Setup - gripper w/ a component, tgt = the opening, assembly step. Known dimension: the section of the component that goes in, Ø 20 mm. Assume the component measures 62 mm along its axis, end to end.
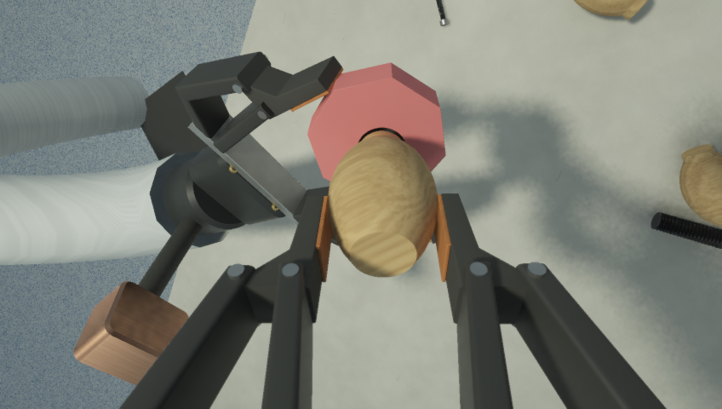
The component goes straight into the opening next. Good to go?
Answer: Yes. It's lined up and straight, so push it straight in.

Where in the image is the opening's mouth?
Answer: (381, 149)

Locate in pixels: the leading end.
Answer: (381, 150)

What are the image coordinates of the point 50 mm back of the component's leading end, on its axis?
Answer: (382, 230)

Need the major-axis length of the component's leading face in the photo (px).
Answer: 43 px

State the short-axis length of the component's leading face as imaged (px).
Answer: 37 px

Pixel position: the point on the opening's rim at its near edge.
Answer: (381, 127)

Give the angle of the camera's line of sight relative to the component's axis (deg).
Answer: 32.4°

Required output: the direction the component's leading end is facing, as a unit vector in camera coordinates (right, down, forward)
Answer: [0.03, -0.64, 0.77]

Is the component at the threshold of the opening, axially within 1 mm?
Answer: Yes

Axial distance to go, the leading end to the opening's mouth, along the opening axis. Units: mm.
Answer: 0.5 mm

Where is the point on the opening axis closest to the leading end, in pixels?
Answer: (381, 150)

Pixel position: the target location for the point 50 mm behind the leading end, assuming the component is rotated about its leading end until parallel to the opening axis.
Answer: (382, 229)

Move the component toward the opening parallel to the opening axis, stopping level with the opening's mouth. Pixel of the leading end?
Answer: (381, 149)
